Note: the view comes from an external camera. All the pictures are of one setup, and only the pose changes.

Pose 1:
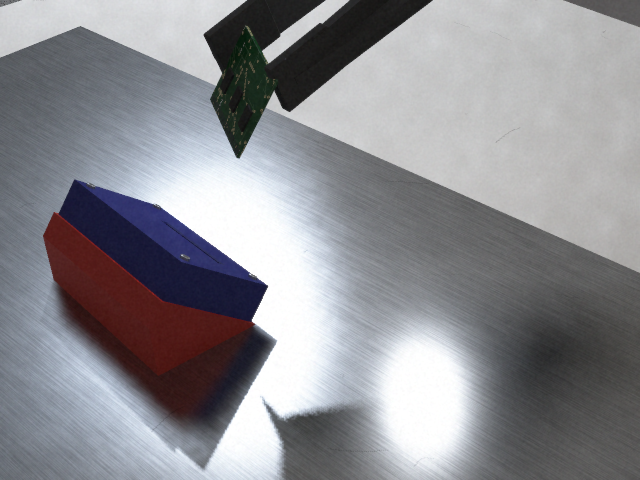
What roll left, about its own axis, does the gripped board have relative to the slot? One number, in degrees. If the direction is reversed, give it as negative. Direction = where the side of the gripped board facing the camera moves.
12.1

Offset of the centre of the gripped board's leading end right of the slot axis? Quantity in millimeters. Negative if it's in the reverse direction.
-8.5
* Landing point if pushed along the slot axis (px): [172, 236]

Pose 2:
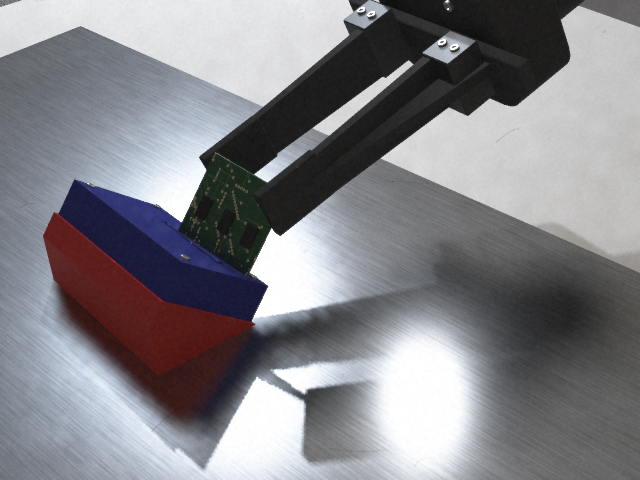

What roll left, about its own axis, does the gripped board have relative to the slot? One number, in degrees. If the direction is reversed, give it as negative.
-10.0

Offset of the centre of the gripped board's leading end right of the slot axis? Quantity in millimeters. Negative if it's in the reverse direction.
9.6
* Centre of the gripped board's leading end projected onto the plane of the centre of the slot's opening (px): [210, 256]

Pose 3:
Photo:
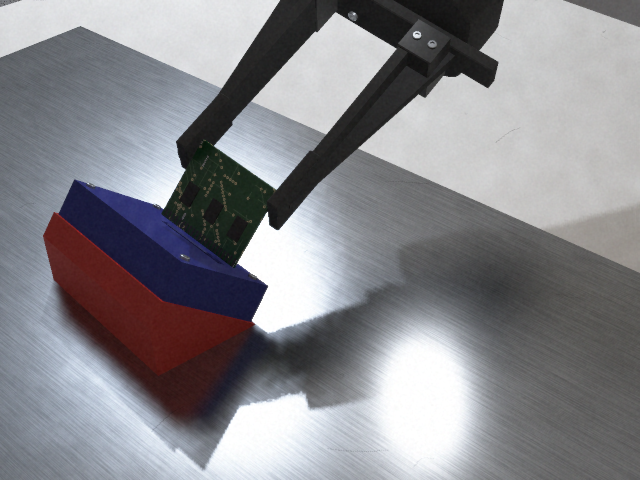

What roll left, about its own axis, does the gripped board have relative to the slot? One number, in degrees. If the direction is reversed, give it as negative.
-19.4

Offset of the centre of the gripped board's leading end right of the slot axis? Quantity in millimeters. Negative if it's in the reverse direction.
1.7
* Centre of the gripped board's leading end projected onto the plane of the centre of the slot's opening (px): [195, 245]

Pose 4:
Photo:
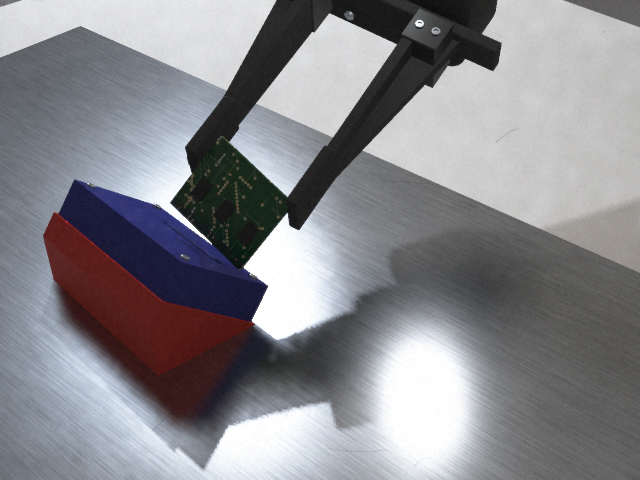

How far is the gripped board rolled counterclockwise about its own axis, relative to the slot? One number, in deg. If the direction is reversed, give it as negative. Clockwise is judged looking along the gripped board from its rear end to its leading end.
27.2

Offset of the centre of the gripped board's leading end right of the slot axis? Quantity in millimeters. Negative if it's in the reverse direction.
3.9
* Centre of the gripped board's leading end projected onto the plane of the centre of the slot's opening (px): [199, 248]

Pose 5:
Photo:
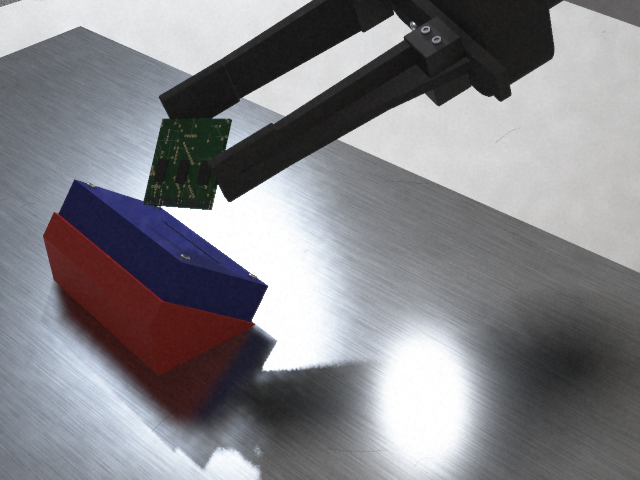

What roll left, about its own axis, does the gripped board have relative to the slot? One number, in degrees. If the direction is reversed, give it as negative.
0.9

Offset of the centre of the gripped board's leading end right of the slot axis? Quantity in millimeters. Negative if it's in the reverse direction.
-12.3
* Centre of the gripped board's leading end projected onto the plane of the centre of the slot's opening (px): [162, 237]

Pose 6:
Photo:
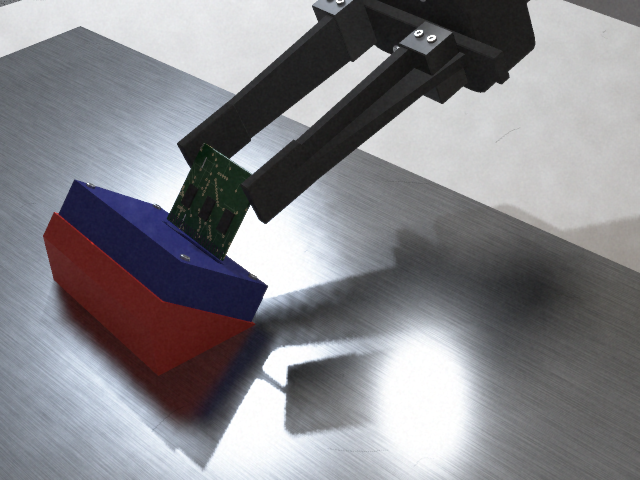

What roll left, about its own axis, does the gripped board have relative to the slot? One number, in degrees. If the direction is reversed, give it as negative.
0.0

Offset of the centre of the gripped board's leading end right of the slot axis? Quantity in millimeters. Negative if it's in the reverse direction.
0.2
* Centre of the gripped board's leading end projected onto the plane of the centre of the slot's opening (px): [192, 242]

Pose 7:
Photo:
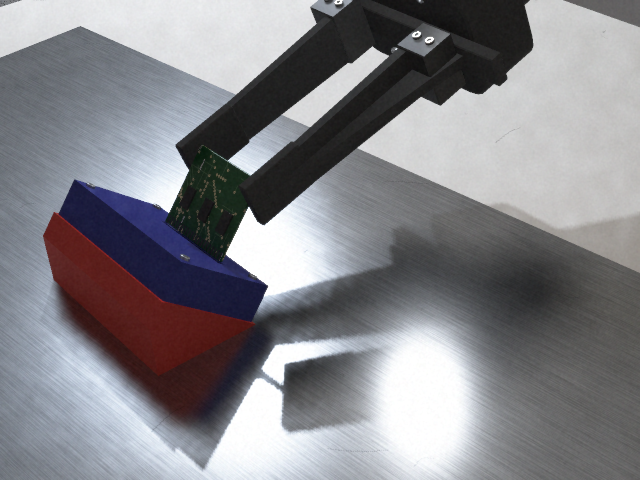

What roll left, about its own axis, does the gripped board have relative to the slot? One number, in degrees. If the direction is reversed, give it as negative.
0.0

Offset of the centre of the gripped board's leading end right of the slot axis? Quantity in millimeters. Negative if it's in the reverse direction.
0.0
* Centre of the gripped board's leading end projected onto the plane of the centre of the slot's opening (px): [192, 242]

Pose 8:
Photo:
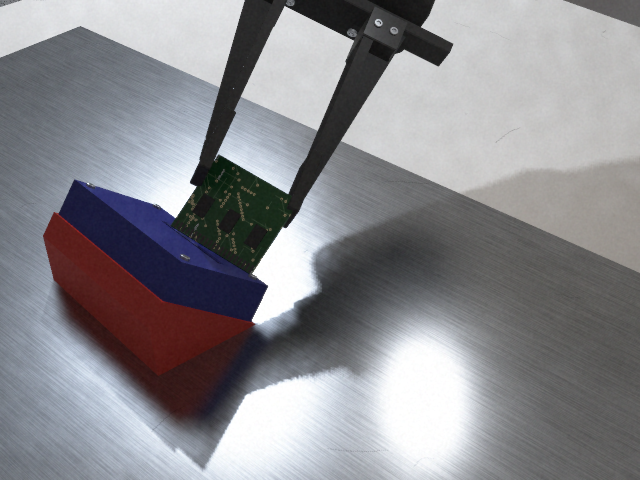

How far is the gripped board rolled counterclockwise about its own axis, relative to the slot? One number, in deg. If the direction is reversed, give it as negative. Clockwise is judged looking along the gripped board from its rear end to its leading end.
25.1

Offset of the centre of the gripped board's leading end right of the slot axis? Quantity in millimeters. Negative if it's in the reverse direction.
8.5
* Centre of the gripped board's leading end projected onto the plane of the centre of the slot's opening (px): [209, 252]
